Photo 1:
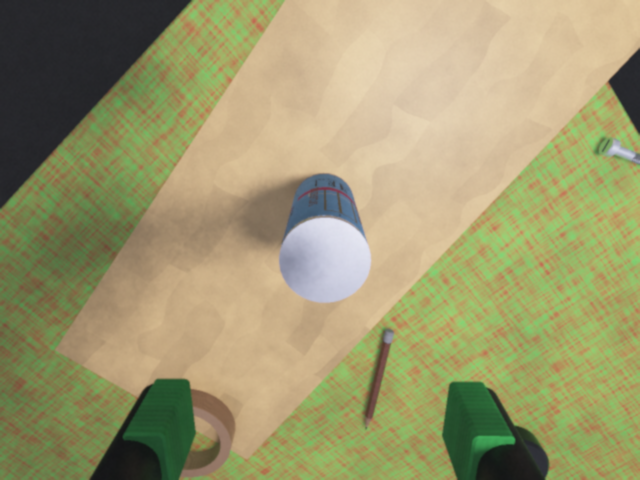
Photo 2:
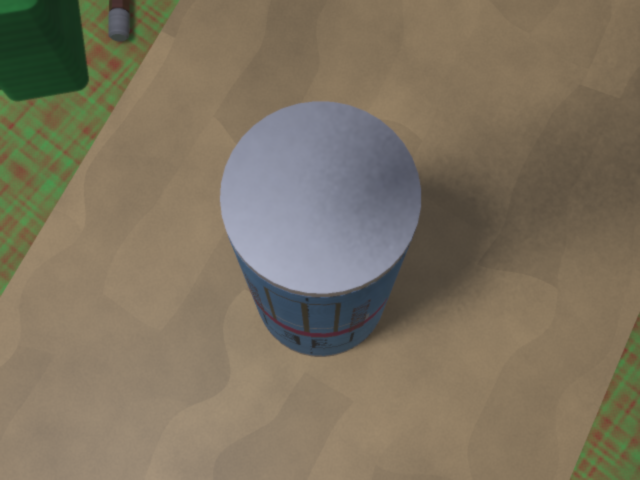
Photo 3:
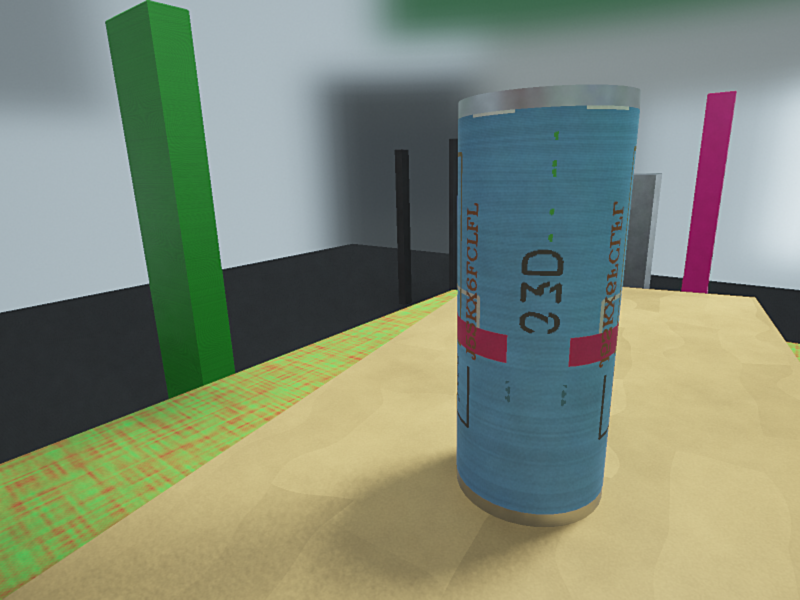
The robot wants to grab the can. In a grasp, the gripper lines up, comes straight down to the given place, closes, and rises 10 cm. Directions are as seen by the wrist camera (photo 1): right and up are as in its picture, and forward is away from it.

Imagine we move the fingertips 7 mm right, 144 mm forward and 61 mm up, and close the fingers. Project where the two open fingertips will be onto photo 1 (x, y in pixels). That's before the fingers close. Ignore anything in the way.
(277, 209) and (383, 210)

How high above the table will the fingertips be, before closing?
112 mm

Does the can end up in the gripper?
No.

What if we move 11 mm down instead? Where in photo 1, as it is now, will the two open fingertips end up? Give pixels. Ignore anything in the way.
(193, 448) and (444, 450)

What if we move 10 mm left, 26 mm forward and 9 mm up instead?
(185, 345) and (387, 347)
